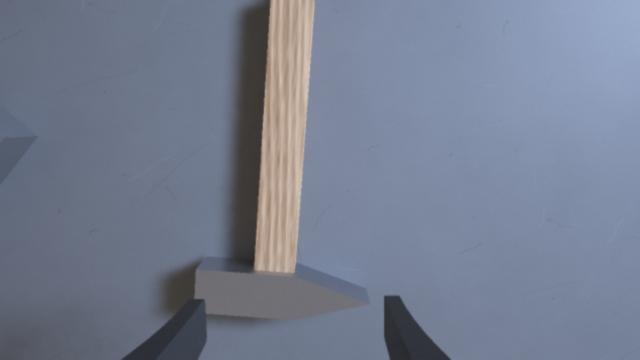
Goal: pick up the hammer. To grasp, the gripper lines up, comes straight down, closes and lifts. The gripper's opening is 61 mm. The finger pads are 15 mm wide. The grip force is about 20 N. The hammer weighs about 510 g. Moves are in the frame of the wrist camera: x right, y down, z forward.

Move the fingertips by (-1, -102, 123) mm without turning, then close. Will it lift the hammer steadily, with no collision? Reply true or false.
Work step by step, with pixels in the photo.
Open fingertips: (254, 90) and (354, 88)
Their height above the table: 5 mm
Way in: clear.
The fingers overlap it by 15 mm from their tips.
Width at the pads: 27 mm
Once gripped, the pads press on it about 10° from head-on.
Weight: about 510 g
Center of mass: (269, 274), 114 mm horizontally from the middle of where it's gripped
That's more twist than the pads can resist.
Answer: false
